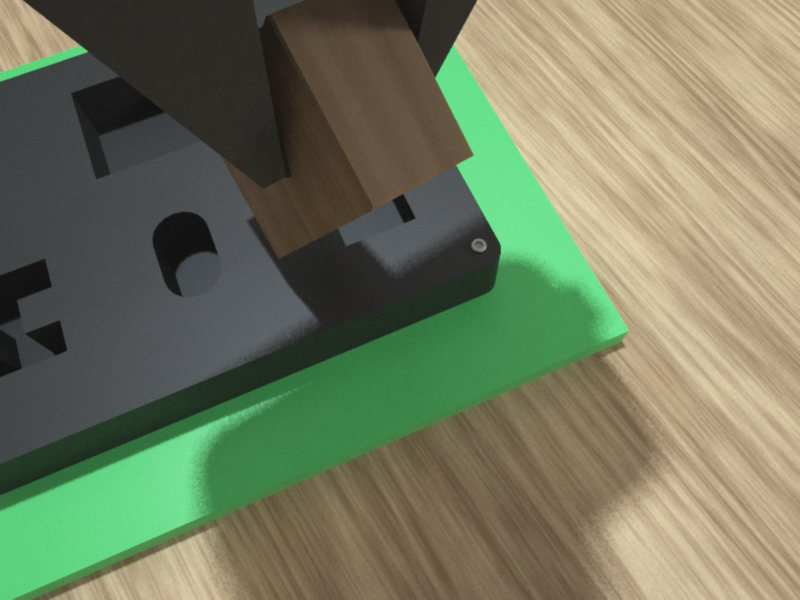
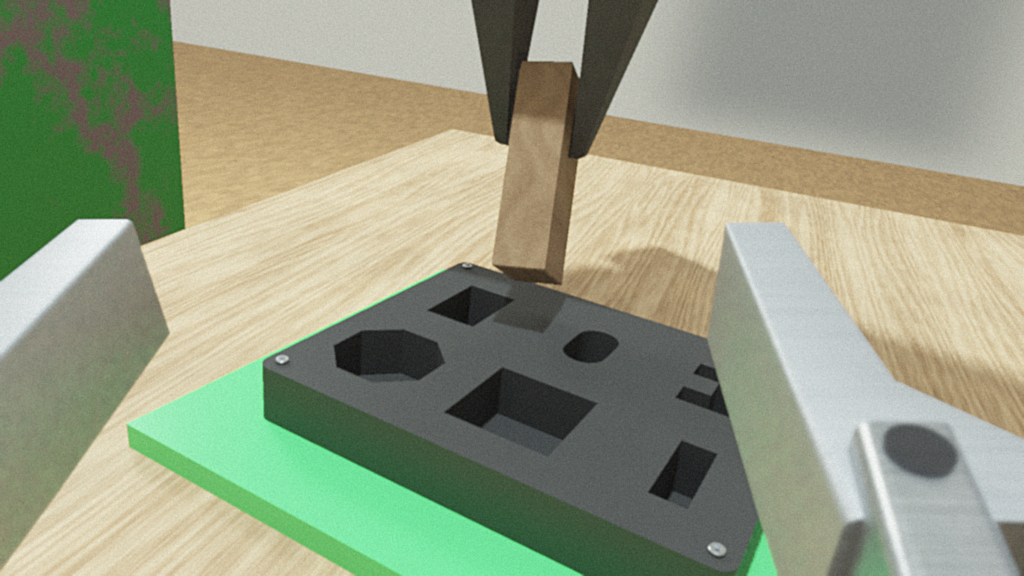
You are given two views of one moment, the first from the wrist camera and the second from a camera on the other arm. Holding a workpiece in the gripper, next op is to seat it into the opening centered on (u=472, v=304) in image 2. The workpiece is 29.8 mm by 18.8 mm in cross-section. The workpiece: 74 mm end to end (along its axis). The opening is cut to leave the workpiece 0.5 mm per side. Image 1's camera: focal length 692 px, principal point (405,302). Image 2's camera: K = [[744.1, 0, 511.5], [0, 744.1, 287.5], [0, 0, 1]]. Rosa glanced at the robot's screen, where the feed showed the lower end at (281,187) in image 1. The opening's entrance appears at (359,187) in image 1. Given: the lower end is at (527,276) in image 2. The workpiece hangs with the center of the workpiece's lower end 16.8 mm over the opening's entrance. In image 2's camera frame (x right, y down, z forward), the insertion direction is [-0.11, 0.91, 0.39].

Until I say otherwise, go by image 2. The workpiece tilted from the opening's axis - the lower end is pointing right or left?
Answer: left
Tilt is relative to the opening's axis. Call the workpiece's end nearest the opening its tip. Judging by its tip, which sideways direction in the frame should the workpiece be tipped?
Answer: Right
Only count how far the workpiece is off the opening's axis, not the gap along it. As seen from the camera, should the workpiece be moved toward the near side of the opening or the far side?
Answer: far
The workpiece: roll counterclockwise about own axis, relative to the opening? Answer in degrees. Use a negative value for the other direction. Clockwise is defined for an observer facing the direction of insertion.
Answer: 10
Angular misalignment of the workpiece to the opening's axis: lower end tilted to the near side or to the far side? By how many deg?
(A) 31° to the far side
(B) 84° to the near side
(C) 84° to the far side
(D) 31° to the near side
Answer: D
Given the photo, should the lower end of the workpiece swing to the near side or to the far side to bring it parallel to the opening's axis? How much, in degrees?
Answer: far side, 31°
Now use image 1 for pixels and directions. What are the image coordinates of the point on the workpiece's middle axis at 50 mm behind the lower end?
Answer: (333,133)
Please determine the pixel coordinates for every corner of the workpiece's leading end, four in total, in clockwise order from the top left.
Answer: (218,149), (284,118), (340,223), (279,256)
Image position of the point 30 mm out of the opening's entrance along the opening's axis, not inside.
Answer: (346,114)
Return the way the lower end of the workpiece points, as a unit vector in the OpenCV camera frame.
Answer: [-0.35, 0.03, 0.94]
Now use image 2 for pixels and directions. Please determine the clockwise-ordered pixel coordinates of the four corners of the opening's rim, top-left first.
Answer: (426,310), (471,285), (515,299), (472,327)
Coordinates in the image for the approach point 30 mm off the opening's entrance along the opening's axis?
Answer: (479,229)
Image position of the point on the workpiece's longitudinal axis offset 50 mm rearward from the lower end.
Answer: (546,142)
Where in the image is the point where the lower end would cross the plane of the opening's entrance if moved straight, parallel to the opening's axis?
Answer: (522,318)
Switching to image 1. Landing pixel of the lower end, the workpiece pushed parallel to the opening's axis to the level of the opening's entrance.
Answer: (294,222)
